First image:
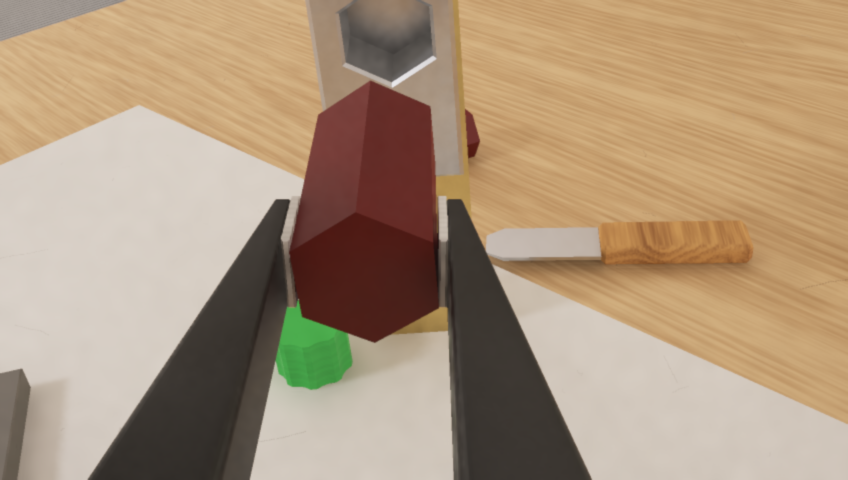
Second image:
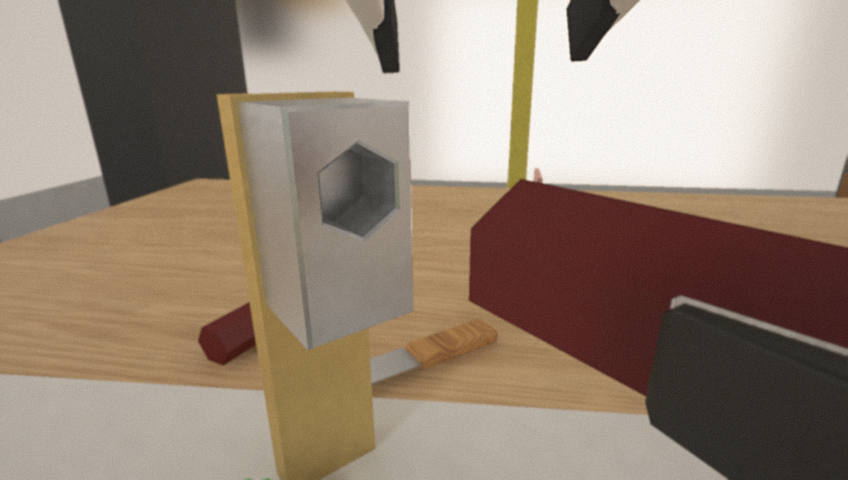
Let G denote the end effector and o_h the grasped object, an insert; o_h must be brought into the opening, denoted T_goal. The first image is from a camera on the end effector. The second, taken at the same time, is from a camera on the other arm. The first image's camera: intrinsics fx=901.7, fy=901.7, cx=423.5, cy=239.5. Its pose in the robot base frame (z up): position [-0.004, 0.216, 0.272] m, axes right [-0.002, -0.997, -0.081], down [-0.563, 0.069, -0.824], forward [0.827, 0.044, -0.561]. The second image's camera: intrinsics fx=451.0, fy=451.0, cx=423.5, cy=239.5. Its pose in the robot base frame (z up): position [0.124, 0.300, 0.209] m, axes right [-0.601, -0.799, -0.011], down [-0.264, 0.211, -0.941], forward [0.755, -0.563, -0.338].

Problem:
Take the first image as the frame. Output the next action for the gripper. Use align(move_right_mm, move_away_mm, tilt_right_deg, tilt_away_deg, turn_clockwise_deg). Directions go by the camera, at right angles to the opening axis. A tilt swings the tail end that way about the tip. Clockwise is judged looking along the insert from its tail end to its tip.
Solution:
align(0.0, 0.0, 0, 0, 0)
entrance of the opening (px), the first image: (386, 36)
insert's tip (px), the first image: (377, 139)
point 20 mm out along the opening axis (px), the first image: (384, 64)
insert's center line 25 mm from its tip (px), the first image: (372, 196)
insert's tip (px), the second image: (516, 250)
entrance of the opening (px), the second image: (361, 192)
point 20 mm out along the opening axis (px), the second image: (397, 206)
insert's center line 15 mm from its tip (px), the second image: (580, 274)
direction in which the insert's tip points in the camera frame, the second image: [-0.60, -0.26, 0.75]
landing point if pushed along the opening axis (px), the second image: (361, 192)
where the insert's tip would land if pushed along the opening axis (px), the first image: (386, 36)
